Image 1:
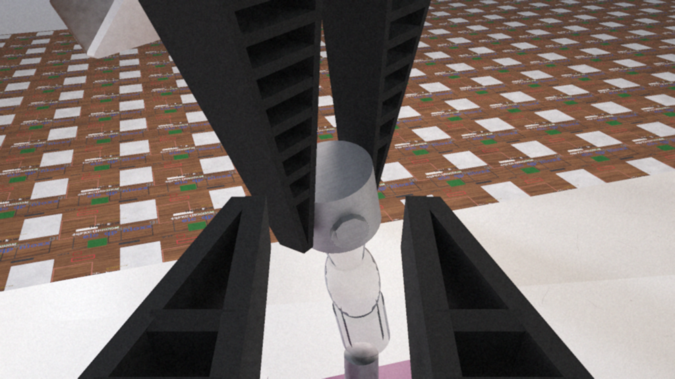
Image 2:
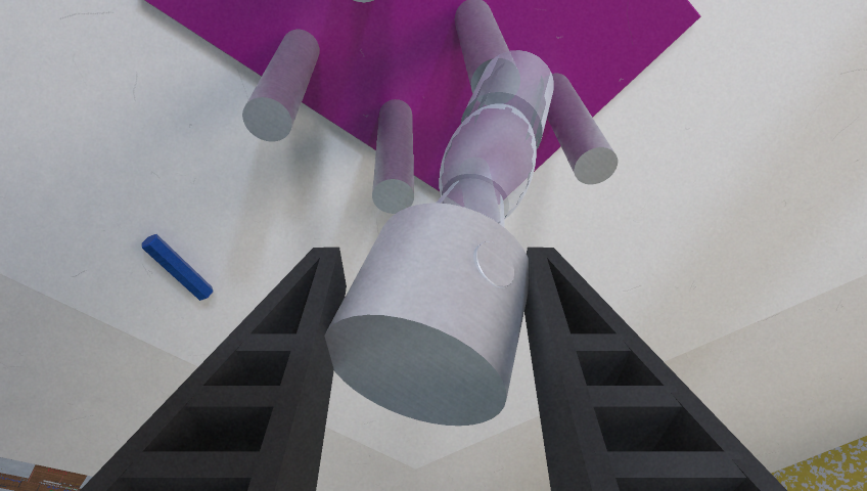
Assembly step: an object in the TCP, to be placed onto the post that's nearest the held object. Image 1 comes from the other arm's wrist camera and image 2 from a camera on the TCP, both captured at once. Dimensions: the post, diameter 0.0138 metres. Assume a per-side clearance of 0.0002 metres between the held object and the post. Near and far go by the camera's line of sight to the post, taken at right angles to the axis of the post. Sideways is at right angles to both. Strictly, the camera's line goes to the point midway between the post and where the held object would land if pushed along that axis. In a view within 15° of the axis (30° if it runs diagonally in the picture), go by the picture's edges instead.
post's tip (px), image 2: x=495, y=83
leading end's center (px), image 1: x=366, y=336
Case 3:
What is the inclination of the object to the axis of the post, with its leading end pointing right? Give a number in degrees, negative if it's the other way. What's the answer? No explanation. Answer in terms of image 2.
19
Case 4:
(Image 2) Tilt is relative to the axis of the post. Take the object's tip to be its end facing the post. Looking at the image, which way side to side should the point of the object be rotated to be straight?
Left
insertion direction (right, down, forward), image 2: [-0.04, -0.66, 0.75]
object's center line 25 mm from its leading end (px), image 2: x=499, y=134
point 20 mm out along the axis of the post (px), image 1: x=360, y=312
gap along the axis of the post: 4.5 mm
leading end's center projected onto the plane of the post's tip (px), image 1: x=366, y=345
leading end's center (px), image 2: x=517, y=85
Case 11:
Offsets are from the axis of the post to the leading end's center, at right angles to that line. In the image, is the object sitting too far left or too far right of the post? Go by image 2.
Right
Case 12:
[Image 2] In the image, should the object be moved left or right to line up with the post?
Left
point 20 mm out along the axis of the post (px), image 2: x=507, y=115
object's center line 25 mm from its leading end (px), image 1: x=357, y=299
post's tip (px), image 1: x=361, y=353
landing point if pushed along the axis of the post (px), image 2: x=514, y=79
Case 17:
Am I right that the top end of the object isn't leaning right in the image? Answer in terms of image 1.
Yes
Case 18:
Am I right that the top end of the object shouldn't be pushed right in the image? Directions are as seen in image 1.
No
